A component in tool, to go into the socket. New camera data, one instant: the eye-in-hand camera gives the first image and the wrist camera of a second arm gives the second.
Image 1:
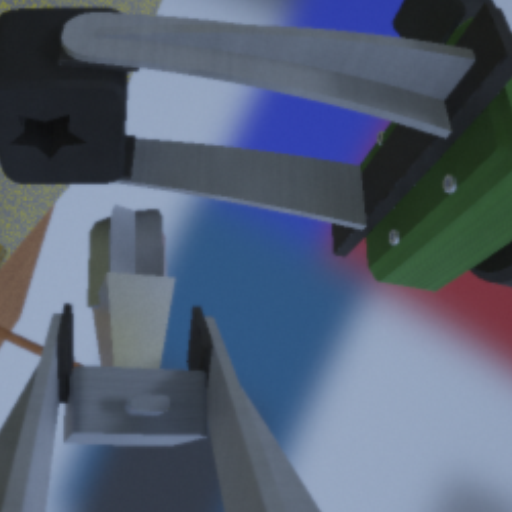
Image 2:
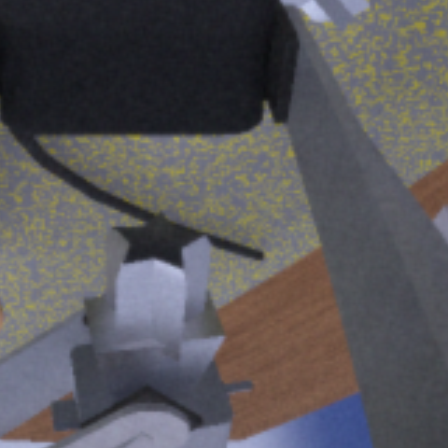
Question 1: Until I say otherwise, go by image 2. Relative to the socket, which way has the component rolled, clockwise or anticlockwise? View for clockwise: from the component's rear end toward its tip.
Clockwise

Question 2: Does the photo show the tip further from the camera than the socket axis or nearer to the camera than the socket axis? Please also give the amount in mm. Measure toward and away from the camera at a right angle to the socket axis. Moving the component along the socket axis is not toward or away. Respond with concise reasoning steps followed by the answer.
Image 2: tip at [156, 241], socket at [114, 82]
Image 1: tip at [130, 219], socket at [46, 135]
Let g be the gap along the axis, d the offset away from image 2's camera, and s the offset to the right in image 2
s ≈ 8.8 mm
In image 2 it looks 29.4 mm out along the axis: 0.88 g - 0.47 d + 0.02 s = 29.4
In image 1 it looks 23.5 mm across the axis (right is positive): -0.98 d + 0.2 s = 23.5
Solving: g = 21.4 mm, d = -22.2 mm
Answer: 22.2 mm nearer

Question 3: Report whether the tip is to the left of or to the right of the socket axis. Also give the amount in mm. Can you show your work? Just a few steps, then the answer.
Tip at [156, 241], socket at [114, 82]
Gap along the axis ≈ 21.3 mm
Pushed straight in, it lands at [161, 145]
Its miss has a component of 48.2 px to the right
Scale that way ≈ 5.47 px/mm
Offset = 48.2 / 5.47 = 8.8 mm
Answer: 8.8 mm right
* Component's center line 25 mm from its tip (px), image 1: [130, 311]
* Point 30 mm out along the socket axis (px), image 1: [38, 235]
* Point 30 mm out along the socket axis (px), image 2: [113, 204]
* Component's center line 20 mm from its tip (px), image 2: [153, 315]
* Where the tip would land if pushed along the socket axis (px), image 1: [131, 152]
